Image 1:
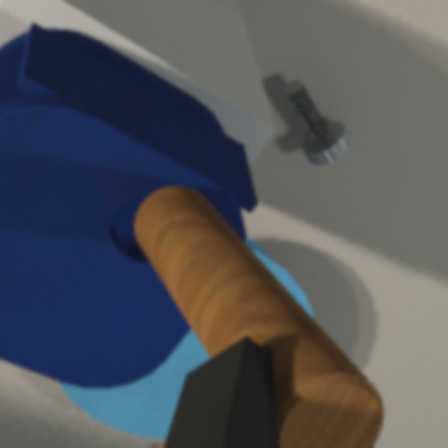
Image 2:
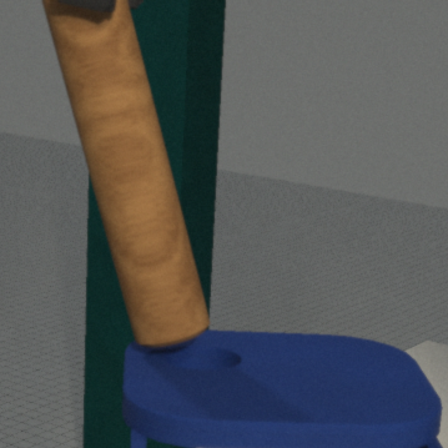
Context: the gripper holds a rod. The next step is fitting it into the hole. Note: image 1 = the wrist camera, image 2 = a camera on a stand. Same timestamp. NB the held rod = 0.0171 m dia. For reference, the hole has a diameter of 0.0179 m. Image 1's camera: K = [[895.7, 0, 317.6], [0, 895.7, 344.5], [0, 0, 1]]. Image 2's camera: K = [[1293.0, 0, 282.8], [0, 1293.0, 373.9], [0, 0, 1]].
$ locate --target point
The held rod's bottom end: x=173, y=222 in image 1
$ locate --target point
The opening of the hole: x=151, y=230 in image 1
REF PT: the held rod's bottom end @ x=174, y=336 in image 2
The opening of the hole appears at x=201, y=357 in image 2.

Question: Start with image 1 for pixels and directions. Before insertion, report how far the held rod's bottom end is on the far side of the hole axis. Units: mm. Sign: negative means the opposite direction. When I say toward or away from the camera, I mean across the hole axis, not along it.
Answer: -4.4
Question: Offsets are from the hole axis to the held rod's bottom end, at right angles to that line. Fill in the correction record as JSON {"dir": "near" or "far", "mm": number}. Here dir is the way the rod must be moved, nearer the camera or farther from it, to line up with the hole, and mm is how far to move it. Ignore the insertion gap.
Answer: {"dir": "far", "mm": 4.4}
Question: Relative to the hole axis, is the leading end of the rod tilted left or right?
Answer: left
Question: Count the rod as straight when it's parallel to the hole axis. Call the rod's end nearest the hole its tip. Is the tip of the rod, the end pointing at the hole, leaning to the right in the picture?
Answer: No
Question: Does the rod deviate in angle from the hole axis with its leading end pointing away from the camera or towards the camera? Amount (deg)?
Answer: 12 deg away
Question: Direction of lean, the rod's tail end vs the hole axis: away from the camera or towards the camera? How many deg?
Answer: 12 deg towards
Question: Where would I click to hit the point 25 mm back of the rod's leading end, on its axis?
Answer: x=205, y=266
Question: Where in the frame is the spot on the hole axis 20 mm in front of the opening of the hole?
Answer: x=155, y=284
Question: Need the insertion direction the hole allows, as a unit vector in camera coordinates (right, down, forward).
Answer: [-0.18, -0.64, 0.74]
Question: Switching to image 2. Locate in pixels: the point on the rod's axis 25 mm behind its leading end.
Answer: x=145, y=227
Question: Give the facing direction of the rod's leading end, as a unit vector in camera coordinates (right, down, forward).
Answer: [0.23, 0.93, 0.28]
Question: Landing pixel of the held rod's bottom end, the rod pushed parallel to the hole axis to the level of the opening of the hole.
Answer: x=173, y=354
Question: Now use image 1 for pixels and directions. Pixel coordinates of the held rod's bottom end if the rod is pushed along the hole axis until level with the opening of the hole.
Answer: x=172, y=212
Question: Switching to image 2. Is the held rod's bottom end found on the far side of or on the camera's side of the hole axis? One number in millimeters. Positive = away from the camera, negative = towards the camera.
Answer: 1.1
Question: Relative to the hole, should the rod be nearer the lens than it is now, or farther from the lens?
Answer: Nearer
